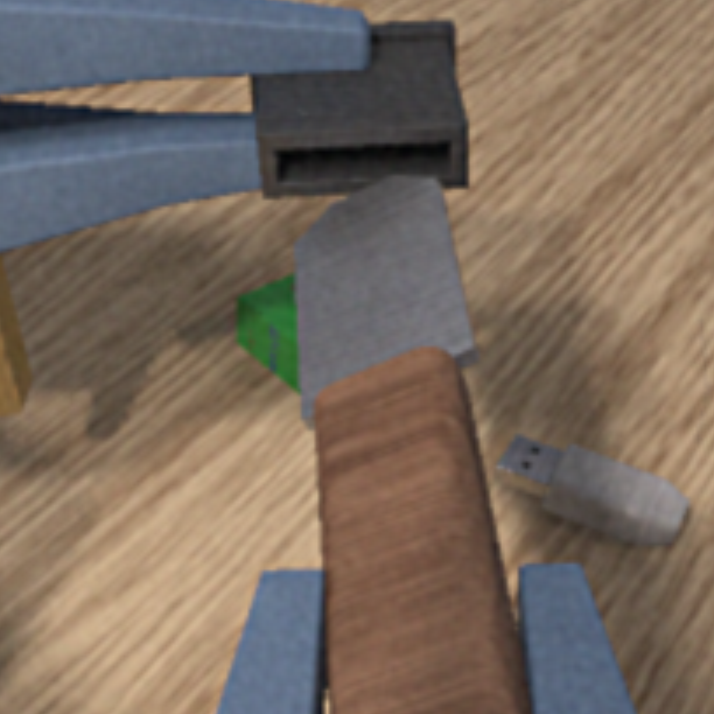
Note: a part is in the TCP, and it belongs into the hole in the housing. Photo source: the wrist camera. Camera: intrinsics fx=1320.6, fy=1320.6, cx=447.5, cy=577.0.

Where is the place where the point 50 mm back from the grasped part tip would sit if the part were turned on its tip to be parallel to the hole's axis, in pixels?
(390, 392)
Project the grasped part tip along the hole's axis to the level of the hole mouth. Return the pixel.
(364, 186)
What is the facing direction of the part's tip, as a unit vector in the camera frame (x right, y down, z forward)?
[-0.10, -0.68, 0.72]
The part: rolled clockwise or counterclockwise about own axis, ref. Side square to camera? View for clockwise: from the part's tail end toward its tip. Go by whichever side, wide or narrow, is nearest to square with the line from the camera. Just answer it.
Counterclockwise
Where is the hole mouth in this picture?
(364, 163)
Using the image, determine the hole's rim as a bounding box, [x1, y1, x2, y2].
[275, 141, 451, 183]
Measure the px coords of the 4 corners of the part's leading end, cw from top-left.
(331, 203), (396, 174), (399, 180), (334, 209)
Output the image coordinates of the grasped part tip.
(365, 192)
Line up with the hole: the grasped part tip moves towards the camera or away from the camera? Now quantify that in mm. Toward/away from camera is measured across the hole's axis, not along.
Towards, 3.7 mm
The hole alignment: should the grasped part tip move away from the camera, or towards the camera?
Towards
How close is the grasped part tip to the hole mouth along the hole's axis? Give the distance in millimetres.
1.6 mm
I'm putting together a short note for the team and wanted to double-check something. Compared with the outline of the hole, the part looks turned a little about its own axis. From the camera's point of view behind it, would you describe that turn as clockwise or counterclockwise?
Counterclockwise
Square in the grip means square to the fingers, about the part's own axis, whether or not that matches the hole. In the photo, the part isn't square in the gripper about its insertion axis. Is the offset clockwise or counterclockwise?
Counterclockwise
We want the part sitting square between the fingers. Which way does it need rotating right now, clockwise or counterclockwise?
It needs rotating clockwise, by 23°.
